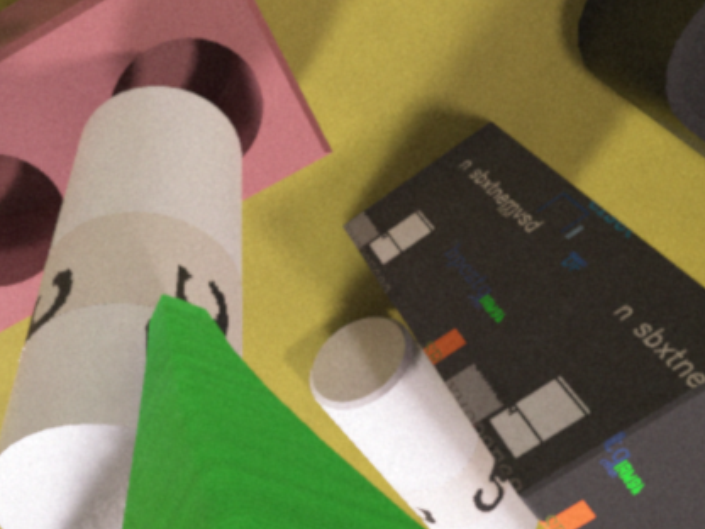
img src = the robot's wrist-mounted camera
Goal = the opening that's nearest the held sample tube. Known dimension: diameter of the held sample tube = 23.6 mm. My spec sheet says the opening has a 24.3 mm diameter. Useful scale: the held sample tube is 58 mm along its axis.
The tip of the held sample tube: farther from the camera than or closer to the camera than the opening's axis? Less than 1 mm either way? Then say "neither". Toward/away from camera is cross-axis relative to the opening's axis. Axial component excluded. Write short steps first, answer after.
Tip at (160, 153), opening at (186, 113)
Gap along the axis ≈ 9.7 mm
Pushed straight in, it lands at (153, 128)
Its miss has a component of 3.3 px farther from the camera
Scale that way ≈ 5.93 px/mm
Offset = 3.3 / 5.93 = 0.6 mm
Answer: neither
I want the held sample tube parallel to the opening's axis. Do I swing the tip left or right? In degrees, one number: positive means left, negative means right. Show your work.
Tip at (160, 153)
50 mm back along its center line: (122, 435)
If it were straight, that would be at (221, 363)
The difference has a component of 121.8 px left
At about 10.32 px/mm, that's 121.8 / 10.32 = 11.8 mm
Its back end leans asin(11.8 / 50) = 14° that way, so its tip points right
Answer: 14
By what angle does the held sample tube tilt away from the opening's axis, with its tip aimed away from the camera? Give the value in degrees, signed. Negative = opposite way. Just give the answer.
-7
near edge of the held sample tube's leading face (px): (136, 93)
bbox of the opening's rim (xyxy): [109, 38, 263, 183]
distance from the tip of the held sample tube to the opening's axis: 5.7 mm
